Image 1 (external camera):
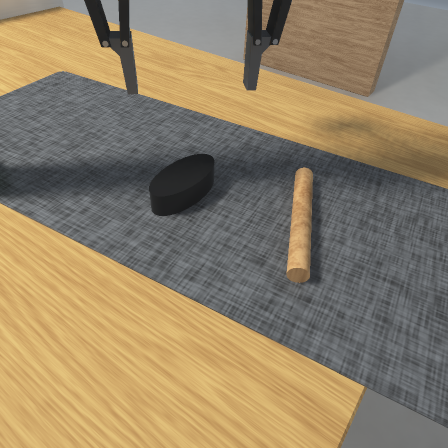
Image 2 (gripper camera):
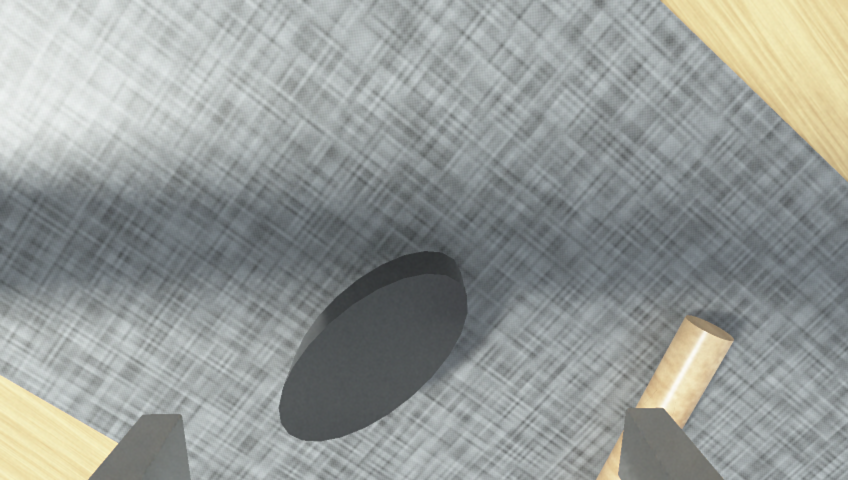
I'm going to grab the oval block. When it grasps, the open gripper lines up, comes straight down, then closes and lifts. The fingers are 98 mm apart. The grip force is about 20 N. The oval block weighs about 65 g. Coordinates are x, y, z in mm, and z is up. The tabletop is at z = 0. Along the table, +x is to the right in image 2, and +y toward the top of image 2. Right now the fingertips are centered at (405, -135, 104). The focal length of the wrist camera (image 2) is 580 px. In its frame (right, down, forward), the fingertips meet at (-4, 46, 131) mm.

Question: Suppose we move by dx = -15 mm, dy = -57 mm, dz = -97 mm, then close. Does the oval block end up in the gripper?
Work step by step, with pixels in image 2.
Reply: Open fingertips: (252, 415) and (489, 412)
Their height above the table: 6 mm
Way in: clear.
The fingers overlap it by 19 mm from their tips.
They meet a corner or a slope.
That's too steep for friction to hold.
Answer: No

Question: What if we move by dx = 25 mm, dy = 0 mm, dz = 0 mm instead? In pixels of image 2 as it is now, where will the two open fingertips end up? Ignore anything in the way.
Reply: (301, 447) and (731, 440)

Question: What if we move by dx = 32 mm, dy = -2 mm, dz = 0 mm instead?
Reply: (333, 455) and (759, 448)

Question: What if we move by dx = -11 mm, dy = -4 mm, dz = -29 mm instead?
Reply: (188, 394) and (545, 390)

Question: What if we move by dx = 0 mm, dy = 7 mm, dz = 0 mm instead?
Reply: (182, 421) and (625, 415)
